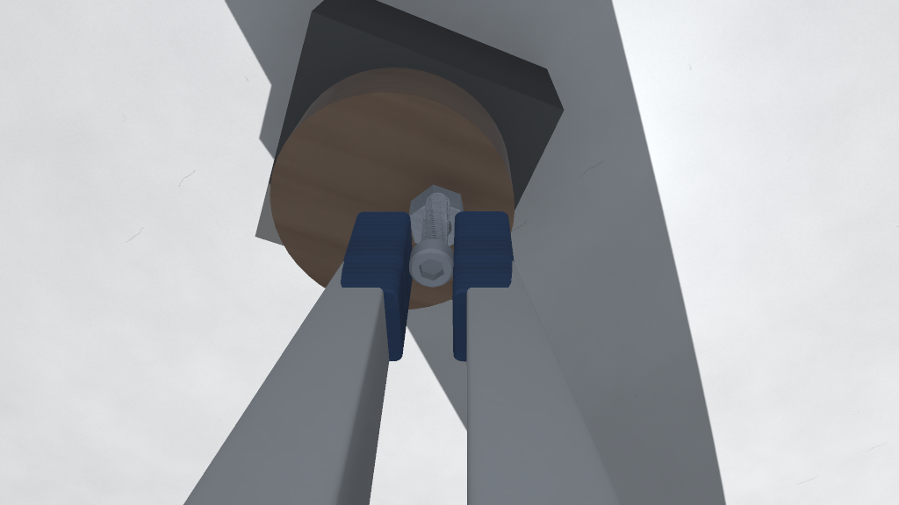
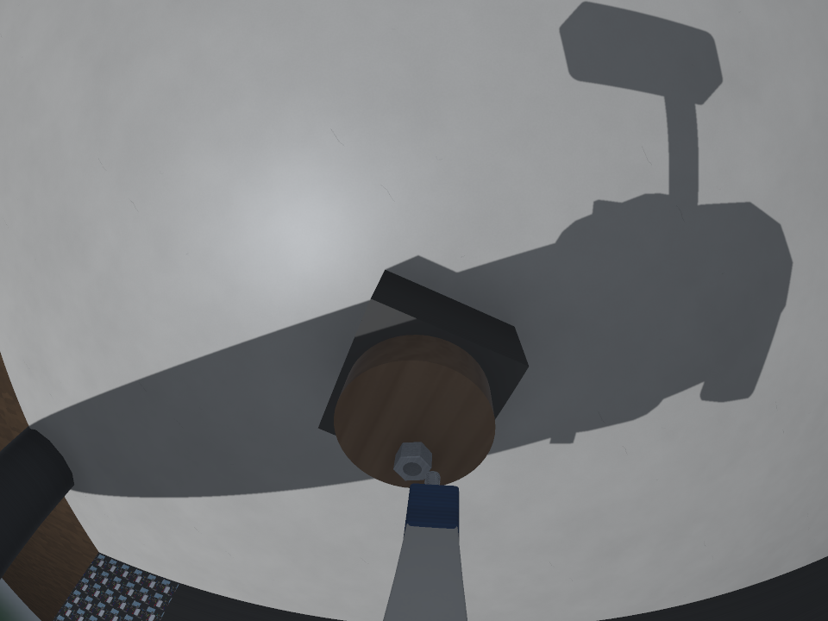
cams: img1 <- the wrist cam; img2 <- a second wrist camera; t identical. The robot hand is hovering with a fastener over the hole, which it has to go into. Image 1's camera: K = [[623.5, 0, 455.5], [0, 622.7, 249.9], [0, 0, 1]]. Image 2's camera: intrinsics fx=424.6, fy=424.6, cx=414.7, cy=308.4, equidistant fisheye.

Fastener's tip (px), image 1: (438, 202)
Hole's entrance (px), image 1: (436, 227)
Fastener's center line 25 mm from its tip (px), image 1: (432, 256)
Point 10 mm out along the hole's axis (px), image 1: (435, 247)
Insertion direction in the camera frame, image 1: [0.01, -0.52, 0.85]
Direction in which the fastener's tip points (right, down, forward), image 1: [0.02, -0.52, 0.86]
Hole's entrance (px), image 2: (412, 469)
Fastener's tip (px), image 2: (432, 476)
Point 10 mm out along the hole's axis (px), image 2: (410, 486)
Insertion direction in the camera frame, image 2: [0.07, -0.36, 0.93]
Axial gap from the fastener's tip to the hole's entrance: 2.5 mm
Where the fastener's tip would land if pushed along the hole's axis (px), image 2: (432, 471)
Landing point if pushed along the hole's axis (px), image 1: (438, 198)
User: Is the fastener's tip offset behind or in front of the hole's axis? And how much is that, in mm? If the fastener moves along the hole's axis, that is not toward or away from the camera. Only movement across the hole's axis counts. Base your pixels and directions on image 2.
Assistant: Behind, 0.5 mm
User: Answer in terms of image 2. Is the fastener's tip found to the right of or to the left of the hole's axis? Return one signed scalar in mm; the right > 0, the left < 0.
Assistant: 8.2
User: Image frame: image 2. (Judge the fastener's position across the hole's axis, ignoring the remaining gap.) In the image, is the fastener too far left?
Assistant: No
